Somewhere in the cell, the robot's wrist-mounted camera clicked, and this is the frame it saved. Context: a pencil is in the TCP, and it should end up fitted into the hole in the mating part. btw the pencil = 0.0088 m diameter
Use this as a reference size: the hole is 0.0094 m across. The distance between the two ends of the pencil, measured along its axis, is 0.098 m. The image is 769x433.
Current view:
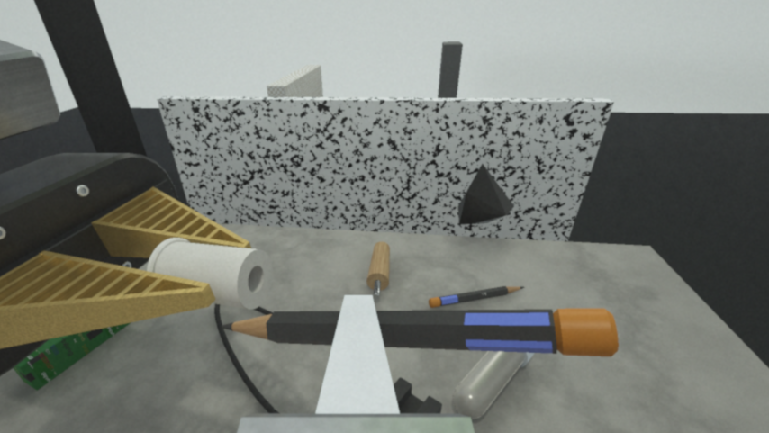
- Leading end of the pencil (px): [222, 326]
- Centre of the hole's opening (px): [256, 279]
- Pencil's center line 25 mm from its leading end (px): [291, 327]
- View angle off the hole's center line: 56°
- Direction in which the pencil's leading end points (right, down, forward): [-0.90, 0.09, 0.42]
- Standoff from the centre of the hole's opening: 1.7 mm
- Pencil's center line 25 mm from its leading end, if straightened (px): [297, 340]
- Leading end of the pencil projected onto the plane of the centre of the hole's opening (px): [217, 325]

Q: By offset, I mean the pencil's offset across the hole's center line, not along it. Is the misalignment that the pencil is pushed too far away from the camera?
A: No

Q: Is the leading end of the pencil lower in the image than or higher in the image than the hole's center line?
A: Lower

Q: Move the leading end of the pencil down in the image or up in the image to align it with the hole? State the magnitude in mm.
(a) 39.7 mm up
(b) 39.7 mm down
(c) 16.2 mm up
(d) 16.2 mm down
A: c

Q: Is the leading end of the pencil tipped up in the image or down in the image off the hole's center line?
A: Down

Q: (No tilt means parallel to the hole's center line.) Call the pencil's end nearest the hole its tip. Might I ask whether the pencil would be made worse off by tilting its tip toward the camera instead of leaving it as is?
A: No

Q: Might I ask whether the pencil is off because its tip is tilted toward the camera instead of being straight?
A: No
